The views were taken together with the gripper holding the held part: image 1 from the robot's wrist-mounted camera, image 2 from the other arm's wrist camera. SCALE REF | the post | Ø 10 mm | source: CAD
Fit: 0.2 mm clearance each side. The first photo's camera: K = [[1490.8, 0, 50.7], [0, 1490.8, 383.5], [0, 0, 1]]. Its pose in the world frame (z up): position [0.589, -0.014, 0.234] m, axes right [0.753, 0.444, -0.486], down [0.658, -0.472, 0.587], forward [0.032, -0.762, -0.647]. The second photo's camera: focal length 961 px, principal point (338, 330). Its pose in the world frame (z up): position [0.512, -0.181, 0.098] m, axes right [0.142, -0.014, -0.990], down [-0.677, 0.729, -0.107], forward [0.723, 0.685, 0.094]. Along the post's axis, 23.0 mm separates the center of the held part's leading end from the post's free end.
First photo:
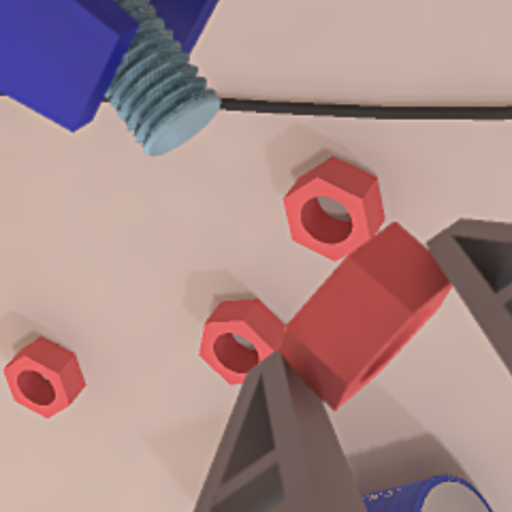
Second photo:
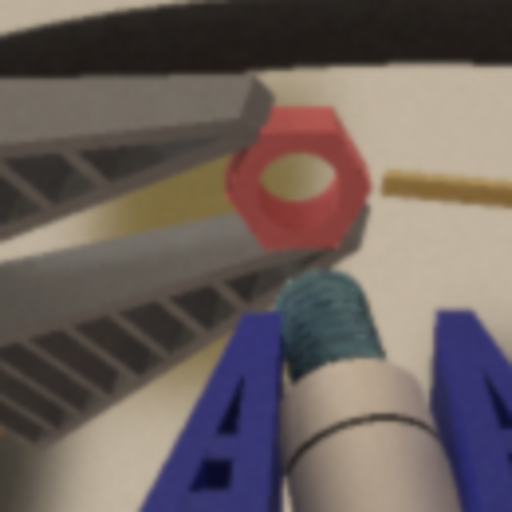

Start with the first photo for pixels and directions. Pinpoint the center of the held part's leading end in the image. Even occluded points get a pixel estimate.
(333, 289)

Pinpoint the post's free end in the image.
(184, 129)

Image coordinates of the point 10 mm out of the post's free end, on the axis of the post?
(238, 204)

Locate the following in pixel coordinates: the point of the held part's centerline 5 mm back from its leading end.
(369, 321)

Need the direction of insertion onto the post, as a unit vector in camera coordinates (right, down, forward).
[-0.55, -0.82, 0.19]

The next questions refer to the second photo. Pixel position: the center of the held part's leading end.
(299, 192)

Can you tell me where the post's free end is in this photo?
(319, 302)

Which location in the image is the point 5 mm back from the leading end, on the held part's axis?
(297, 176)

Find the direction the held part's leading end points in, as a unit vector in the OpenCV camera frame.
[0.08, 0.55, -0.83]

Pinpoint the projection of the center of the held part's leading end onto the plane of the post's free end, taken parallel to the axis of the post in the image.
(334, 315)

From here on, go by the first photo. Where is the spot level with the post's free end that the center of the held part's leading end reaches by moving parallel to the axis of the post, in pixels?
(205, 113)

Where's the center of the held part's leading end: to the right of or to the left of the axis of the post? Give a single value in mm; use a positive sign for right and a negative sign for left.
2.7

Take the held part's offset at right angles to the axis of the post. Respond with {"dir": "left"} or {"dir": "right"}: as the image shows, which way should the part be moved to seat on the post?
{"dir": "left"}

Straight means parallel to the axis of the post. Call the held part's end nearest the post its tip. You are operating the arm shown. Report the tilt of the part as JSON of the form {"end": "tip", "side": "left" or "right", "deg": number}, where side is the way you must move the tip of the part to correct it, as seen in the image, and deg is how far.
{"end": "tip", "side": "right", "deg": 12}

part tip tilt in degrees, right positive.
-12

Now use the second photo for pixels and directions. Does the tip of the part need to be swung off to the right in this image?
Yes.
